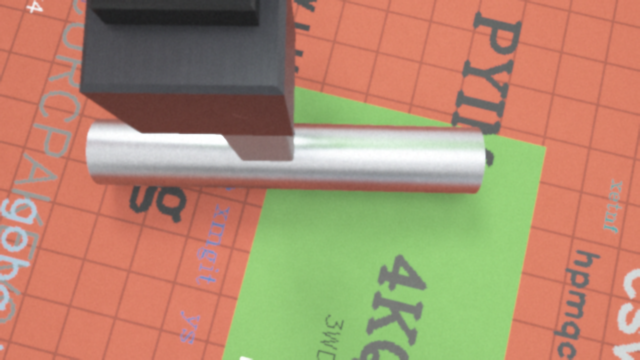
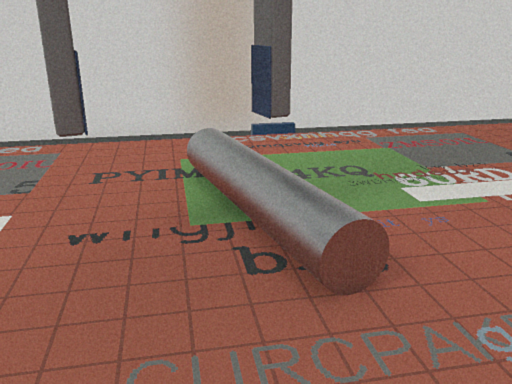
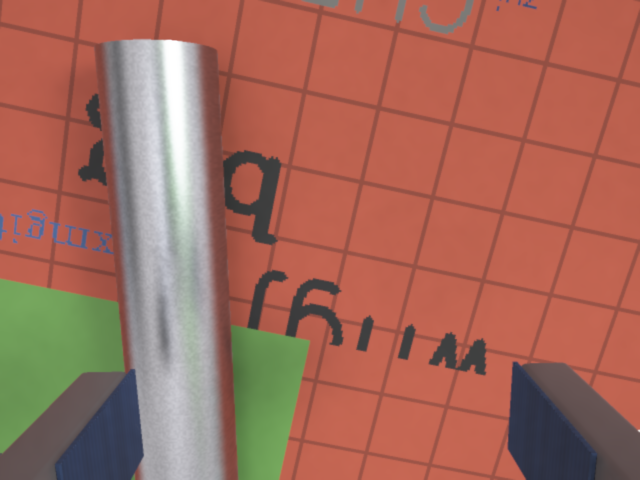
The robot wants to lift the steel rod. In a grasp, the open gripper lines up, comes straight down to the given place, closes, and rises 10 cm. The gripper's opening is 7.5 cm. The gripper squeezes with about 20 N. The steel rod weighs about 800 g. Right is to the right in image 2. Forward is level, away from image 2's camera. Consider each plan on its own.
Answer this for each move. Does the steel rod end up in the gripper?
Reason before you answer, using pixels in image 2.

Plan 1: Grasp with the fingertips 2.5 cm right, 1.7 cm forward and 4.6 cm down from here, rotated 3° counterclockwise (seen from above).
Open fingertips: (166, 223) and (304, 196)
Their height above the table: 0.5 cm
Way in: clear.
The fingers overlap it by 2.4 cm from their tips.
Width at the pads: 2.8 cm
Once gripped, the pads press on it head-on.
Weight: about 800 g
Center of mass: (259, 187), 0.1 cm horizontally from the middle of where it's gripped
The pads can hold that.
Answer: Yes

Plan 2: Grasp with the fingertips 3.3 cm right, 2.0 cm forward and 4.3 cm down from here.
Open fingertips: (184, 212) and (323, 189)
Their height above the table: 0.8 cm
Way in: clear.
The fingers overlap it by 2.1 cm from their tips.
Width at the pads: 2.8 cm
Once gripped, the pads press on it head-on.
Weight: about 800 g
Center of mass: (259, 187), 0.0 cm horizontally from the middle of where it's gripped
The pads can hold that.
Answer: Yes

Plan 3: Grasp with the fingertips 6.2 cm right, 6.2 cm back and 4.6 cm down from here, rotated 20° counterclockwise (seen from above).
Open fingertips: (266, 348) and (404, 259)
Their height above the table: 0.5 cm
Way in: clear.
The fingers overlap it by 2.4 cm from their tips.
They meet a corner or a slope.
That's too steep for friction to hold.
Answer: No

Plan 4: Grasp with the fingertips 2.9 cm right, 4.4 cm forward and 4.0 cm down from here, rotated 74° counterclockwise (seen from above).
Open fingertips: (242, 161) and (262, 205)
Their height above the table: 1.1 cm
Way in: a finger hits the steel rod at (273, 168).
Answer: No

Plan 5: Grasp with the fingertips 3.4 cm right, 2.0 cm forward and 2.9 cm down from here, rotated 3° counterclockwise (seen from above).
Open fingertips: (186, 185) and (324, 163)
Their height above the table: 2.2 cm
Way in: clear.
The fingers overlap it by 0.7 cm from their tips.
They meet a corner or a slope.
That's too steep for friction to hold.
Answer: No

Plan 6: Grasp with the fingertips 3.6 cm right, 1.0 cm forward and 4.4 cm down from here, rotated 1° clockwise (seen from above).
Open fingertips: (187, 222) and (332, 198)
Their height above the table: 0.7 cm
Way in: clear.
The fingers overlap it by 2.2 cm from their tips.
Width at the pads: 2.8 cm
Once gripped, the pads press on it head-on.
Weight: about 800 g
Center of mass: (259, 187), 1.1 cm horizontally from the middle of where it's gripped
The pads can hold that.
Answer: Yes
